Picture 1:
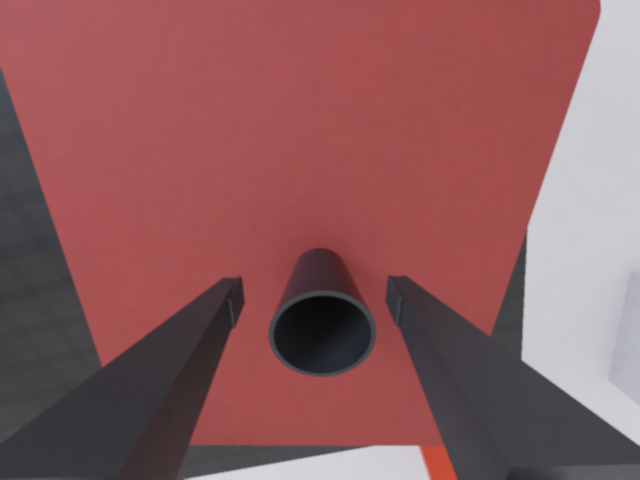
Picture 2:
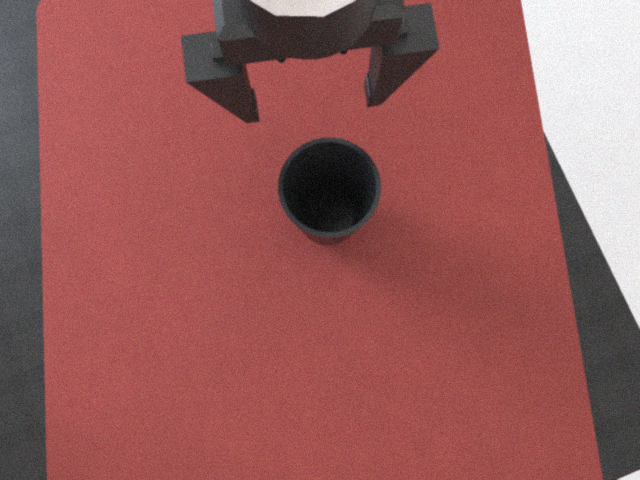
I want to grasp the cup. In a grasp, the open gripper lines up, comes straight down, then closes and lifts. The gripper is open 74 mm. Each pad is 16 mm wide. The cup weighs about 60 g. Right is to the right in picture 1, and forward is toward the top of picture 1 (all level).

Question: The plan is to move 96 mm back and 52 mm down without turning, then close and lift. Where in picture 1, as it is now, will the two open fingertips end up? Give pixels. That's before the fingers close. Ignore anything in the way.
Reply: [270, 355] and [360, 354]

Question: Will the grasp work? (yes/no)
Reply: no
